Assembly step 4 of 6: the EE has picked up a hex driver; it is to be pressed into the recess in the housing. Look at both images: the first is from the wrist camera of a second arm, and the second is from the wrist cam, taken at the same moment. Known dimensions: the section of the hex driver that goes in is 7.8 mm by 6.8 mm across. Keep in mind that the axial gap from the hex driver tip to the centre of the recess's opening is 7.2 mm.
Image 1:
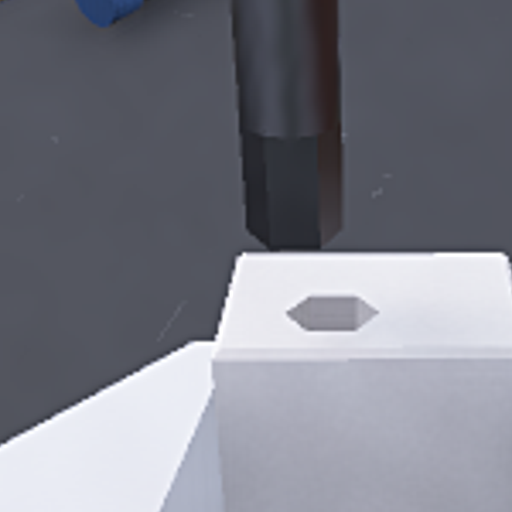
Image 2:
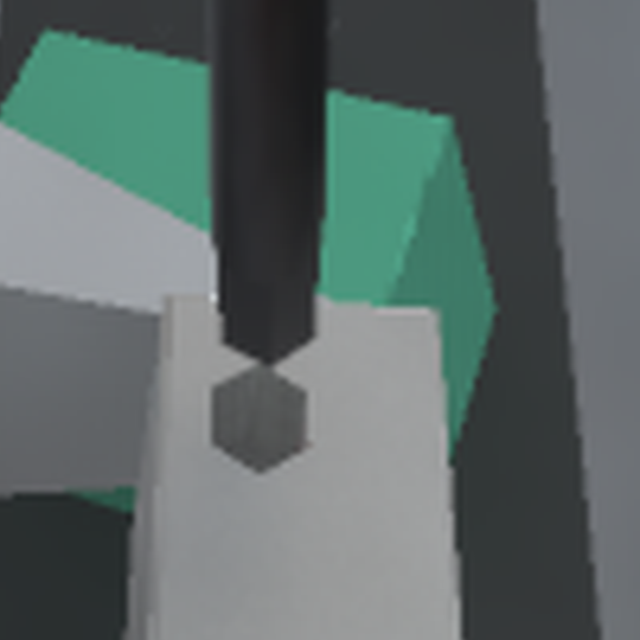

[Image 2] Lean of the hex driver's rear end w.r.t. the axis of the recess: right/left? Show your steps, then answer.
Tip at (267, 318)
30 mm back along its center line: (268, 32)
If it were straight, that would be at (318, 30)
The difference has a component of 48.9 px left
At about 15.74 px/mm, that's 48.9 / 15.74 = 3.1 mm
Its rear end leans asin(3.1 / 30) = 6° that way, so its tip points right
So: left
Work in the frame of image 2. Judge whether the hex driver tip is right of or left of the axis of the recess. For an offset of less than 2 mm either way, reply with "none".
none
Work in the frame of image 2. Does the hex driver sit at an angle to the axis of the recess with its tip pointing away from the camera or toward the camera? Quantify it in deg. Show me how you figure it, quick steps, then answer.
If it were straight, the hex driver would be seen about 34° from end-on
It's seen about 32° from end-on
Its rear end leans 34 - 32 = 2° toward the camera, so its tip points away from the camera
So: away, 2 degrees
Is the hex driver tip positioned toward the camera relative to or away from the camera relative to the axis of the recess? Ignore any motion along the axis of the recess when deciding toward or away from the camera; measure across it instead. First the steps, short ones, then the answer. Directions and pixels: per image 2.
Image 2: tip at (267, 318), recess at (259, 417)
Image 1: tip at (295, 234), recess at (332, 312)
Let g be the gap along the axis, d the offset away from image 2's camera, and s the offset to the right in image 2
s ≈ -0.7 mm
In image 2 it looks 6.0 mm out along the axis: 0.52 g + 0.85 d = 6.0
In image 1 it looks 6.4 mm out along the axis: 0.9 g + 0.09 d + 0.42 s = 6.4
Solving: g = 7.2 mm, d = 2.7 mm
So: away
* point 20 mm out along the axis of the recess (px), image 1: (325, 75)
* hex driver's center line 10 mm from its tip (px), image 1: (290, 117)
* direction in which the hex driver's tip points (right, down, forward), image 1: [-0.02, 0.82, 0.57]
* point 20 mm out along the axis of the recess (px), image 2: (291, 240)
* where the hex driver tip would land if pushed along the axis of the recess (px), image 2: (256, 379)
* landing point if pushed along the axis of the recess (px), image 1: (299, 314)
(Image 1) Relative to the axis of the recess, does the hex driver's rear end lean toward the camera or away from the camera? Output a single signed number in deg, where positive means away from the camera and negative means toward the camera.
-6
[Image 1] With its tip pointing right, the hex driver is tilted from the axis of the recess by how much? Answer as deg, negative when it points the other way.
0
